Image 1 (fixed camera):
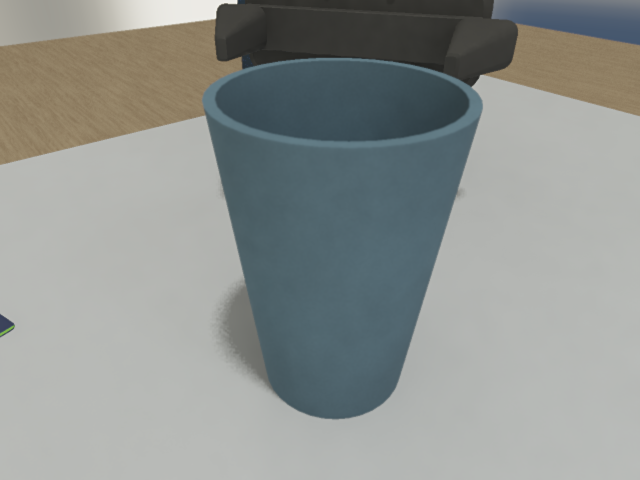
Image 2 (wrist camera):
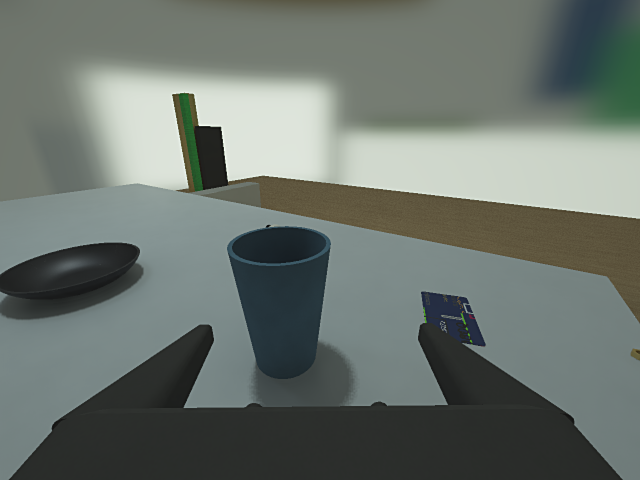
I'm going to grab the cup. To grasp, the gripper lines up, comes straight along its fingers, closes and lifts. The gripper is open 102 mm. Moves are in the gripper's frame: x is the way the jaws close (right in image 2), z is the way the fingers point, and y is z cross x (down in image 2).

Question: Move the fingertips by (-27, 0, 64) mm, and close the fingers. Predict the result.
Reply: It slips out as the fingers close.
